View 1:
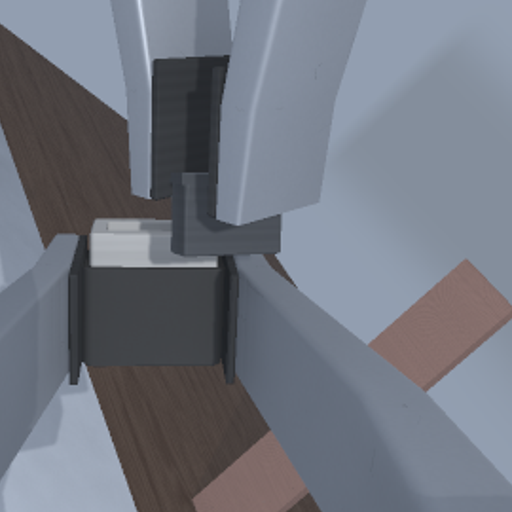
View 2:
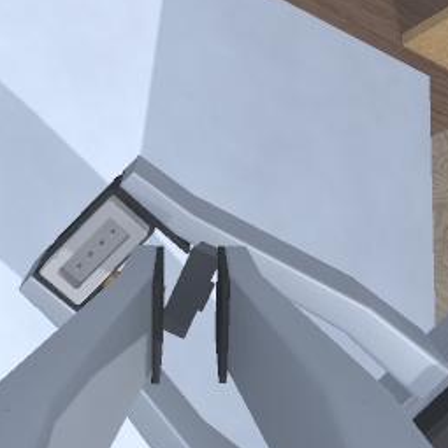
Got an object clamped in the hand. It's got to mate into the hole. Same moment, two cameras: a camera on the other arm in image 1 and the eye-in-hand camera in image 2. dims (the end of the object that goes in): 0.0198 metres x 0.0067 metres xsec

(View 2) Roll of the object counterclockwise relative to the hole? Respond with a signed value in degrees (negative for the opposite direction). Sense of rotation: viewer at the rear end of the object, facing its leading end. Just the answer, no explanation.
+20.2
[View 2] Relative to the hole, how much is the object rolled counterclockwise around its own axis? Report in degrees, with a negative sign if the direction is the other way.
+20.2
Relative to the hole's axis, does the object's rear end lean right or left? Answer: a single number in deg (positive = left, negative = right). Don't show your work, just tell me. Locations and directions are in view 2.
+8.4
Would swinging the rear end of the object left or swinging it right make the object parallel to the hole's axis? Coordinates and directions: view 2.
Right
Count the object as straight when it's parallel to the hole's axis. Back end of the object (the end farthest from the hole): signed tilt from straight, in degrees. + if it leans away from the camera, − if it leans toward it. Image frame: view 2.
-4.6°
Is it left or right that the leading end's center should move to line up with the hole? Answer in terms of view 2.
Left
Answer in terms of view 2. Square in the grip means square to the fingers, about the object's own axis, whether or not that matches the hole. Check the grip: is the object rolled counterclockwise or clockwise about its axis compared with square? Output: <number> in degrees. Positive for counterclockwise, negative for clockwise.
-22.9
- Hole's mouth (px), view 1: (154, 226)
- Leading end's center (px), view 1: (226, 253)
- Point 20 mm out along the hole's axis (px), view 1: (156, 133)
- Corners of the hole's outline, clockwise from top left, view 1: (107, 221), (200, 223), (202, 231), (106, 230)
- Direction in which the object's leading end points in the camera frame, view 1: [-0.02, 1.00, 0.03]
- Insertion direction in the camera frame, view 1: [-0.04, 0.98, 0.20]
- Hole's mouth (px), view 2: (93, 253)
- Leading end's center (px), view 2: (197, 280)
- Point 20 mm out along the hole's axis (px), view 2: (79, 279)
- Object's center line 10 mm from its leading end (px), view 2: (191, 288)
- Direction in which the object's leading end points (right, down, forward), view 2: [0.01, -0.10, 0.99]
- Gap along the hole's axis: 1 mm
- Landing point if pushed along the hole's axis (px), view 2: (197, 278)
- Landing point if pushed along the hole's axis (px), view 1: (226, 259)
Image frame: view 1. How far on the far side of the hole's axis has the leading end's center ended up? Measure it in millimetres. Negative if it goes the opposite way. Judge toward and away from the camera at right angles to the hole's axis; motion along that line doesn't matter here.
-23
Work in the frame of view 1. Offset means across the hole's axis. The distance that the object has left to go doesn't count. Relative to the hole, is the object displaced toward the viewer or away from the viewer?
Toward the viewer
